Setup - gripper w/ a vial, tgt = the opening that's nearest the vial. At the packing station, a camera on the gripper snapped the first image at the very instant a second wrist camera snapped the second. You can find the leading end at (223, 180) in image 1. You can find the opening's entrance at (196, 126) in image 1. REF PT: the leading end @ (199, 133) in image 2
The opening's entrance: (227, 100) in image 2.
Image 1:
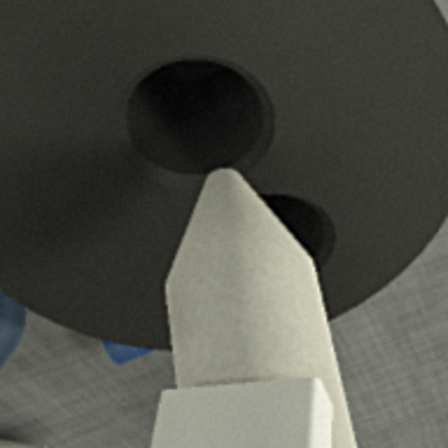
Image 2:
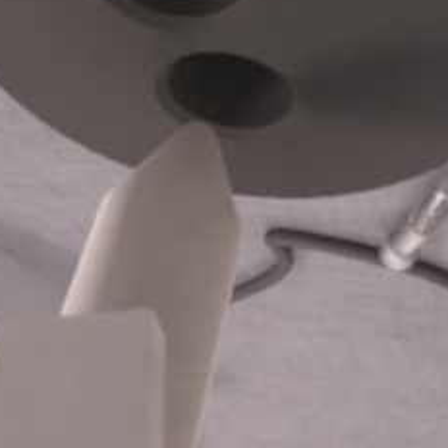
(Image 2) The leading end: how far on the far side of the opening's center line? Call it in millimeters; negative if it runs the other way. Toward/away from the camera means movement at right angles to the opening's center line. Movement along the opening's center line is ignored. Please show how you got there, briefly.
Image 2: leading end at (199, 133), opening at (227, 100)
Image 1: leading end at (223, 180), opening at (196, 126)
Let g be the gap along the axis, d the offset away from image 2's camera, and s the offset to the right in image 2
s ≈ -3.0 mm
In image 2 it looks 5.7 mm out along the axis: 0.83 g + 0.56 d + 0.01 s = 5.7
In image 1 it looks 7.9 mm out along the axis: 0.57 g - 0.82 d - 0.06 s = 7.9
Solving: g = 9.0 mm, d = -3.1 mm
=> -3.1

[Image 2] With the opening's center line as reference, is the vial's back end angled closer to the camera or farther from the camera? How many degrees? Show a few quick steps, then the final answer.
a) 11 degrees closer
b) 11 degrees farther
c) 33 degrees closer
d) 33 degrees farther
If it were straight, the vial would be seen about 59° from end-on
It's seen about 48° from end-on
Its back end leans 59 - 48 = 11° closer to the camera, so its leading end points farther from the camera
=> a

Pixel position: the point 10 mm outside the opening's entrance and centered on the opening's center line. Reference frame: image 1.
(202, 168)

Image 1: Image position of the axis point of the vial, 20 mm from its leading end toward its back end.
(243, 295)

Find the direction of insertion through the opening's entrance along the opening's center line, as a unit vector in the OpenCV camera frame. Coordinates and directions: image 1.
[-0.21, -0.71, 0.67]

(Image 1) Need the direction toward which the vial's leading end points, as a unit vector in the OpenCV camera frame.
[-0.22, -0.83, 0.52]

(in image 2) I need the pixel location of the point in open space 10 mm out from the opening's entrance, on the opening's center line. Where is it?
(215, 153)

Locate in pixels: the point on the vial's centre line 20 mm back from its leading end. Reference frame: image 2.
(167, 238)

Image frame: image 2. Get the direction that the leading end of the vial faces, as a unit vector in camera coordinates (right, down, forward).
[0.22, -0.77, 0.59]

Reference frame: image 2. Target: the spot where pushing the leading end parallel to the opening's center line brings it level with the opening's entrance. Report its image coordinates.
(211, 84)

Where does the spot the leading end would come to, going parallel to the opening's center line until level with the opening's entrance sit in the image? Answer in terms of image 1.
(217, 143)
